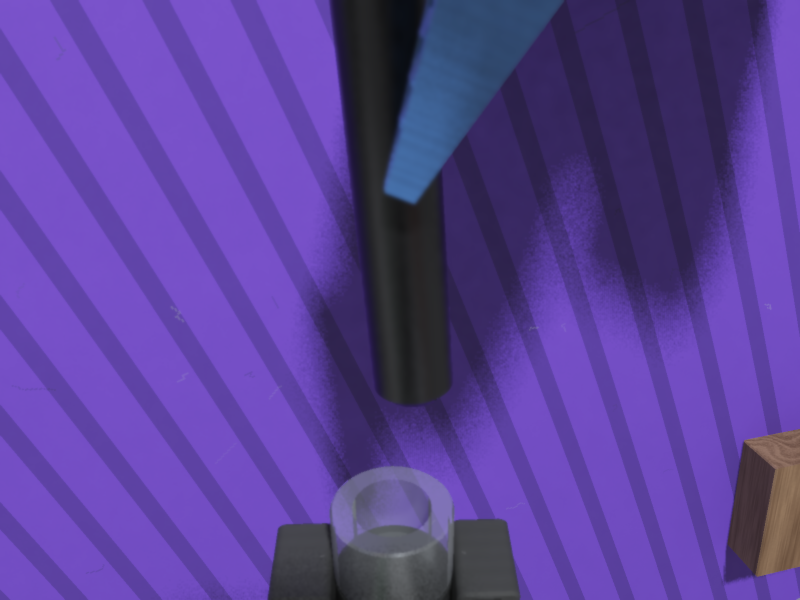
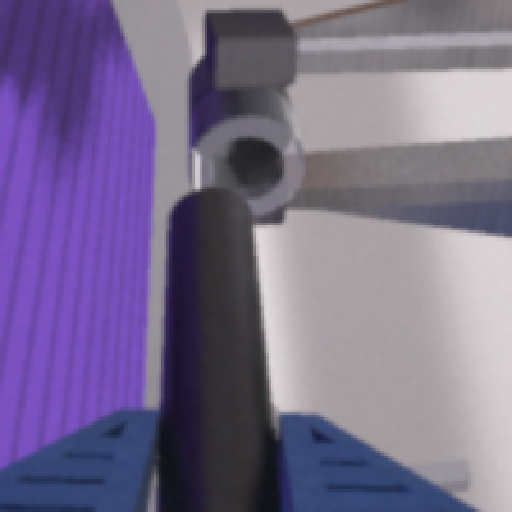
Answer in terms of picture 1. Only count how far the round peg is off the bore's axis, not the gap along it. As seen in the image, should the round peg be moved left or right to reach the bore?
Left
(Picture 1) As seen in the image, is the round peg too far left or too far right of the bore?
Too far right
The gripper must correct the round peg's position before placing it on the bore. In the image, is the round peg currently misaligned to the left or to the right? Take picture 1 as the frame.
To the right
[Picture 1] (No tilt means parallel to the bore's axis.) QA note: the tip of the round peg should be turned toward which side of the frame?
Left
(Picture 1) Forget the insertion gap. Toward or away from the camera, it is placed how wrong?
Too far away from the camera
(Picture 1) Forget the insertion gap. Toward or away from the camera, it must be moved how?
Toward the camera
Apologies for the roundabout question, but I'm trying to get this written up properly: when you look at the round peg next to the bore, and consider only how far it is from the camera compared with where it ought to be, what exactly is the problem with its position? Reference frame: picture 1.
It's too far from the camera
